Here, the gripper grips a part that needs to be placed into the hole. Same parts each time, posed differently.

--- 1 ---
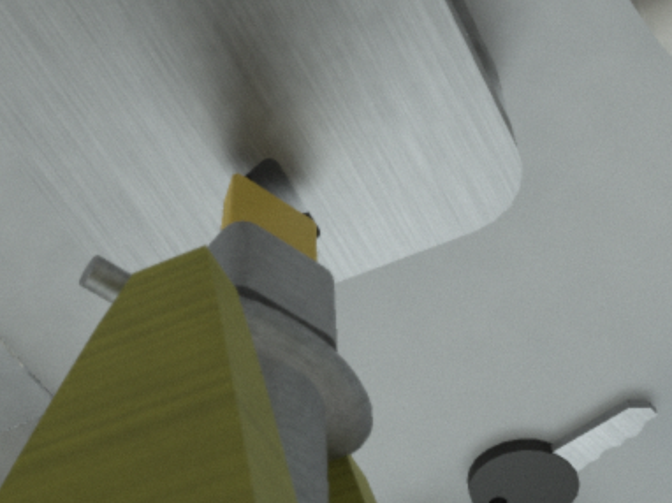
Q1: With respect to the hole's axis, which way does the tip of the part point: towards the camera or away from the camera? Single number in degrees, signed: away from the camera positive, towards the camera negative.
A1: +4
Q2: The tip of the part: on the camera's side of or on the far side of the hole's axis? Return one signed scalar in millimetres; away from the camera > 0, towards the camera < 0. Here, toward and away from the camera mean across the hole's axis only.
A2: -3.1
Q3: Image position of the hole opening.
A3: [276, 205]
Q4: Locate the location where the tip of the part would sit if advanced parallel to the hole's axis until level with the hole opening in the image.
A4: [266, 189]

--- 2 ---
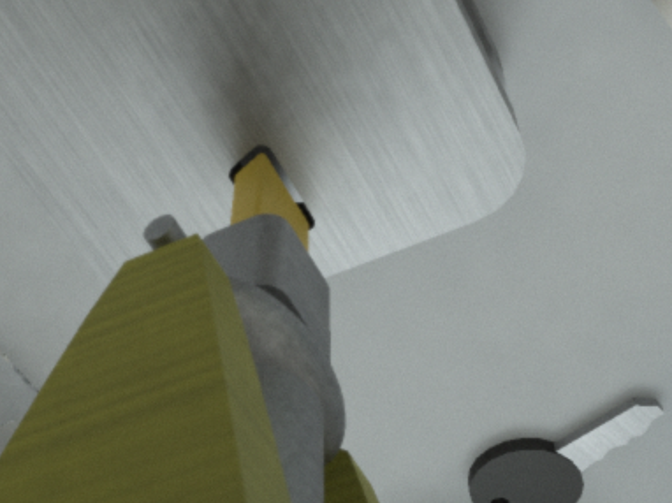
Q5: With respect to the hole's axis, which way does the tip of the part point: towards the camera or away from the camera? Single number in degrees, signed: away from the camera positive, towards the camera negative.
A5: 0
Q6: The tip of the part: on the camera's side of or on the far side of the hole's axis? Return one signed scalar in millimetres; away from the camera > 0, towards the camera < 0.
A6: 0.0
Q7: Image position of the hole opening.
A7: [269, 194]
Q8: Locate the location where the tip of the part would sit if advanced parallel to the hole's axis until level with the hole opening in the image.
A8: [269, 194]

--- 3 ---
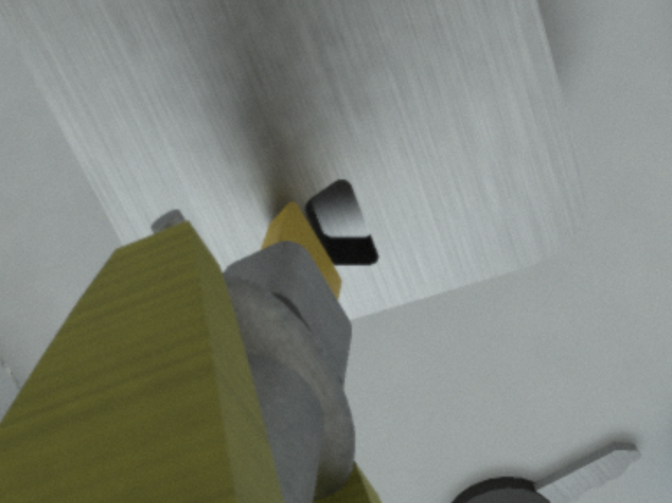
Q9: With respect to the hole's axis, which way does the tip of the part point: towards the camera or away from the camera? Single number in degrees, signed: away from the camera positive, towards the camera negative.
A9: +12
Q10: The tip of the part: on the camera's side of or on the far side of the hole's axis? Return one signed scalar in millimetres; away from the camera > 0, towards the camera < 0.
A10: +1.5
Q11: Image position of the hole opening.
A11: [340, 227]
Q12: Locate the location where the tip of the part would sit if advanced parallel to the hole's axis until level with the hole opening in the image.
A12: [301, 240]

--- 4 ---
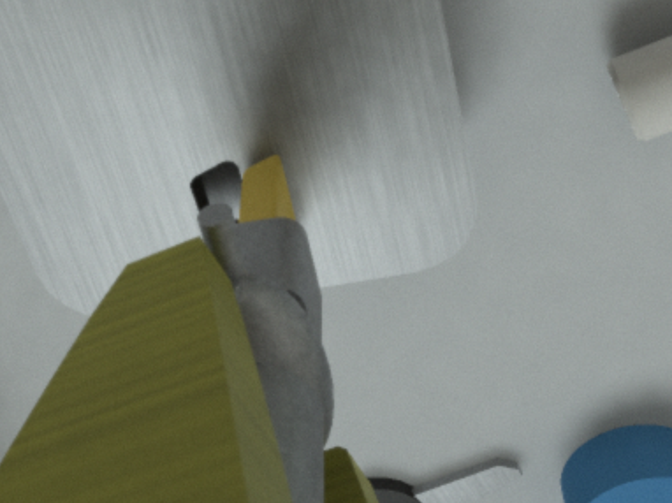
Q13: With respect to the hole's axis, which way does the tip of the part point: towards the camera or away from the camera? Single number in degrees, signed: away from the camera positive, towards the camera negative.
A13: 0
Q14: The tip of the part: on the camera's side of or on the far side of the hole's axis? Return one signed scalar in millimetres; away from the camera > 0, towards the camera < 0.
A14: -3.6
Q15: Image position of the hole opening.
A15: [224, 209]
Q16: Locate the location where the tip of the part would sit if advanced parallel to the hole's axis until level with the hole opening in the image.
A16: [270, 194]

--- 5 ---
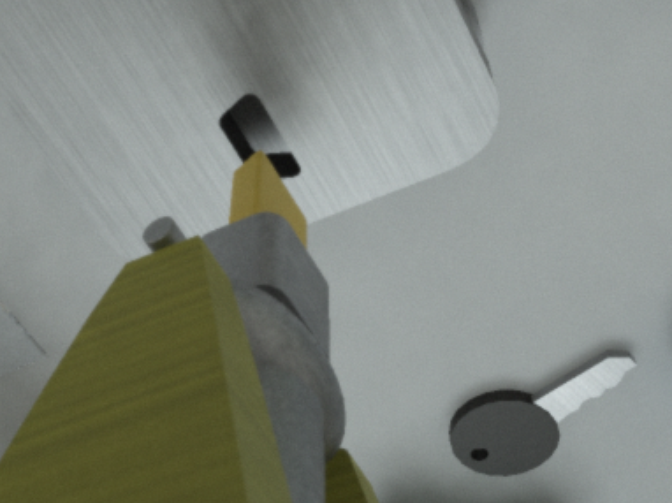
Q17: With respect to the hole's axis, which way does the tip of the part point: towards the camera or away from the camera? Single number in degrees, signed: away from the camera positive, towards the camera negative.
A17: -1
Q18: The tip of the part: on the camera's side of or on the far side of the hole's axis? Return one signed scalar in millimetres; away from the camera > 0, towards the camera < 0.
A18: +0.6
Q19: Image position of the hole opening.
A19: [257, 141]
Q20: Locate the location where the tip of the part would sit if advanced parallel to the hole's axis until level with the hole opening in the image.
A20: [270, 146]

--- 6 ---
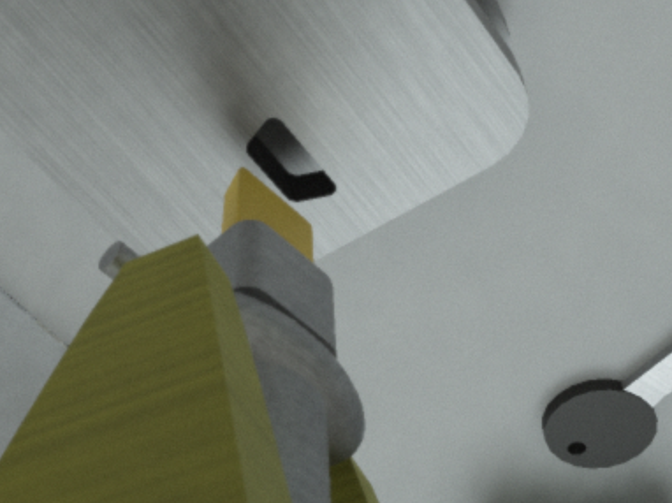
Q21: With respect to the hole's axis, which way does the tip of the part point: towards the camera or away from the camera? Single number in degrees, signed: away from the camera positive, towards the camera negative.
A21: +3
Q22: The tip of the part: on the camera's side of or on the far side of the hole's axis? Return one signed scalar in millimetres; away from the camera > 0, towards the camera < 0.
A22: +2.1
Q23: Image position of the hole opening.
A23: [288, 164]
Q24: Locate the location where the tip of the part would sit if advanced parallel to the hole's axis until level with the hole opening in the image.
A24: [266, 174]

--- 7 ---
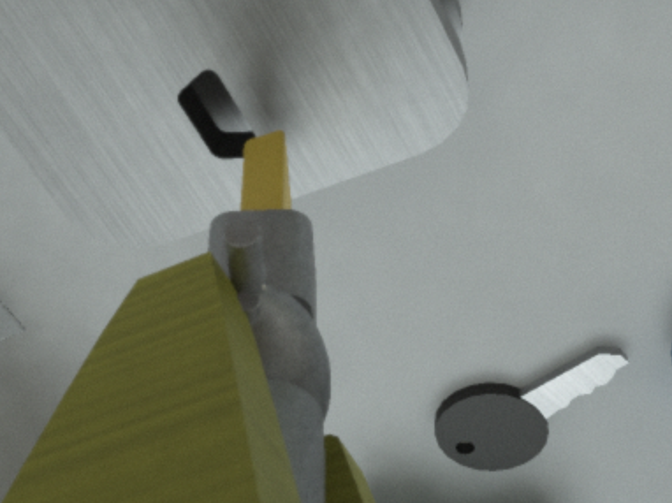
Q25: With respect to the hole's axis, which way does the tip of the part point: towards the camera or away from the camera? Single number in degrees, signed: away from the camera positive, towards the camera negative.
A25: -7
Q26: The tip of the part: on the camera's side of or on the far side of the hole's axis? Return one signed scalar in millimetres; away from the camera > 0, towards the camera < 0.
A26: +0.5
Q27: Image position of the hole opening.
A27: [217, 119]
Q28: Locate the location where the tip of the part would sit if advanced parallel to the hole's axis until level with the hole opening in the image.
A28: [273, 133]
